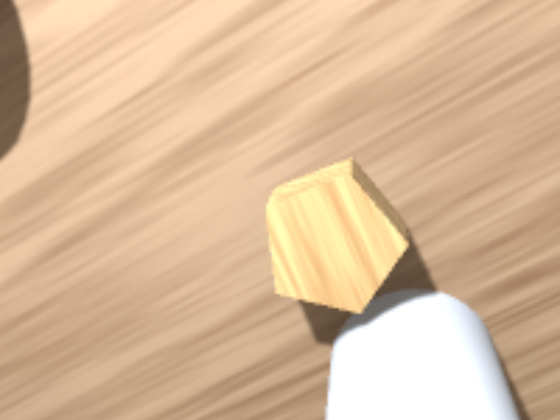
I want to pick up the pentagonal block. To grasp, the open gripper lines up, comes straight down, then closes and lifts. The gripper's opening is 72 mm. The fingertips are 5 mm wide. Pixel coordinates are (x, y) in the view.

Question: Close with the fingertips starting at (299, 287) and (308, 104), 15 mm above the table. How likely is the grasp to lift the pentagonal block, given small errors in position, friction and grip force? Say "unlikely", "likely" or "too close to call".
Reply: too close to call
